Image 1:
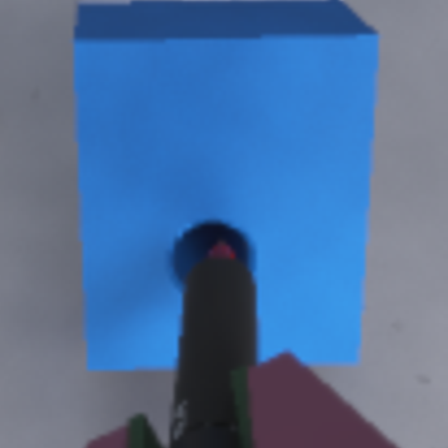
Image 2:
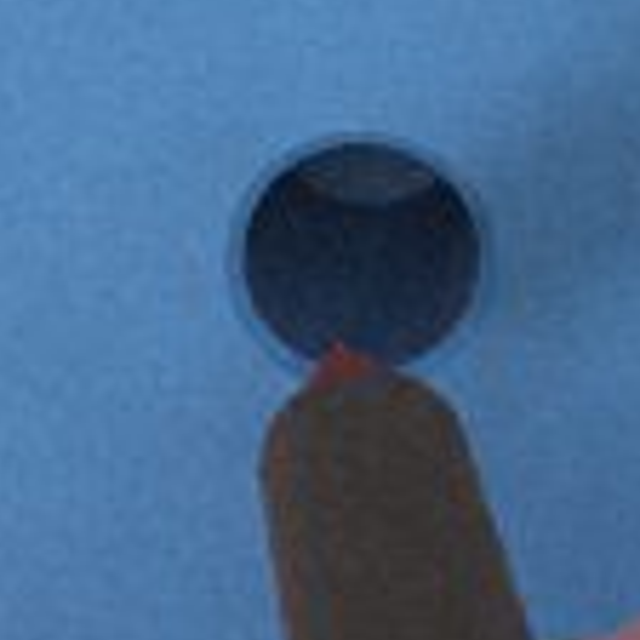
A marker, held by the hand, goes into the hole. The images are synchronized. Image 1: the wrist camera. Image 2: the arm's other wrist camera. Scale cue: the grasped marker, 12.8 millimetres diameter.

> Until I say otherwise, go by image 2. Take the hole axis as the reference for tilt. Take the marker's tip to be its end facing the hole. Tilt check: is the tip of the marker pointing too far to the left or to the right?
left

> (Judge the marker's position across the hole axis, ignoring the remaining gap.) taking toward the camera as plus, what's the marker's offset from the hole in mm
-5.2 mm

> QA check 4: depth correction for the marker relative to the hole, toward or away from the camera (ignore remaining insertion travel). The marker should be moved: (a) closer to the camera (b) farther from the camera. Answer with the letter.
a

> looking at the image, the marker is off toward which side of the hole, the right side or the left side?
the left side

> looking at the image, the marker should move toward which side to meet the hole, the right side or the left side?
the right side

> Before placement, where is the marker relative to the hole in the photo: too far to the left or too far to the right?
It's too far to the left.
